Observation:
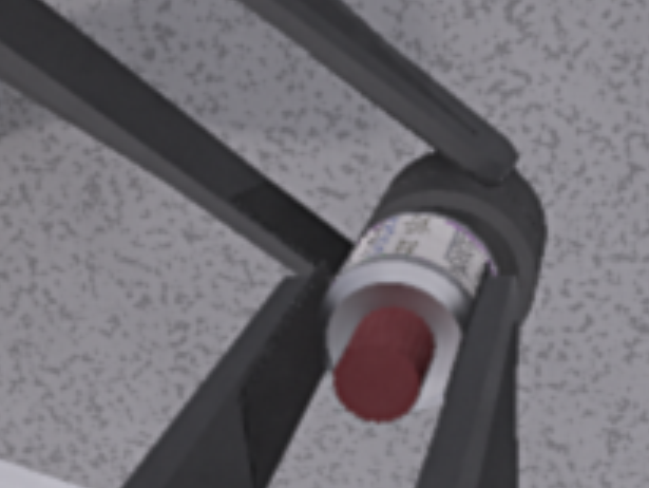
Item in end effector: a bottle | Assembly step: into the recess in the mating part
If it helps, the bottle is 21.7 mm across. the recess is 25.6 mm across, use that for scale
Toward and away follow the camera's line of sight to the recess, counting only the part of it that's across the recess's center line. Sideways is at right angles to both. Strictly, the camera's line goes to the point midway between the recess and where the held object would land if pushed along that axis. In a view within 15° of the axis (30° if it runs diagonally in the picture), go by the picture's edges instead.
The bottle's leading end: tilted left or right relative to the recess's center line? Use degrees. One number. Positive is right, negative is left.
1
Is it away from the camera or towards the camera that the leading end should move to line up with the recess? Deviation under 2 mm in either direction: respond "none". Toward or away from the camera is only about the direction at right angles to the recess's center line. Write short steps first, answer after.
Leading end at [426, 277], recess at [444, 277]
Gap along the axis ≈ 24.1 mm
Pushed straight in, it lands at [450, 219]
Its miss has a component of 56.6 px towards the camera
Scale that way ≈ 5.47 px/mm
Offset = 56.6 / 5.47 = 10.3 mm
Final answer: away
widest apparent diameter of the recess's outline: 153 px
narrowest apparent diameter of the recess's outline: 136 px
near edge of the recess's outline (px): [470, 212]
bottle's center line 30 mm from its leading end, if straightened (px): [387, 371]
